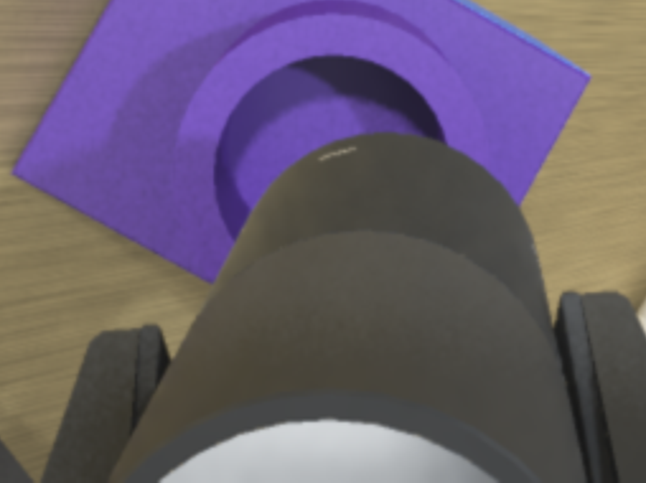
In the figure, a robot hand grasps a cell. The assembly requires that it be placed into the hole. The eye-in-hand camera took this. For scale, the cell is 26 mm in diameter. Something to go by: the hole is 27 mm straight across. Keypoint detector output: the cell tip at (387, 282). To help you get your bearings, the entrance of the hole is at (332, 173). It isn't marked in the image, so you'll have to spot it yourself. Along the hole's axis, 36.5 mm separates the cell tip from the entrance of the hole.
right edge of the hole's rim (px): (450, 172)
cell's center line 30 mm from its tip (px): (362, 457)
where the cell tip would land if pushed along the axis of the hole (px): (374, 185)
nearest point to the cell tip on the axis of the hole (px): (331, 266)
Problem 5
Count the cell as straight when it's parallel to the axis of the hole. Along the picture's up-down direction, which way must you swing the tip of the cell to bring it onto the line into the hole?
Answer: Downward
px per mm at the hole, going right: 8.8
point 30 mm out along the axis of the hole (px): (331, 245)
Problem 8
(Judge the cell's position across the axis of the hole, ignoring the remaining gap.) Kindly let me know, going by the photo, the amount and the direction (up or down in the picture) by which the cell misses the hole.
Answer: Down, 1.5 mm
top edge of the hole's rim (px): (332, 54)
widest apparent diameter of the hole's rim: 239 px
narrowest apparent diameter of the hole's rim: 234 px
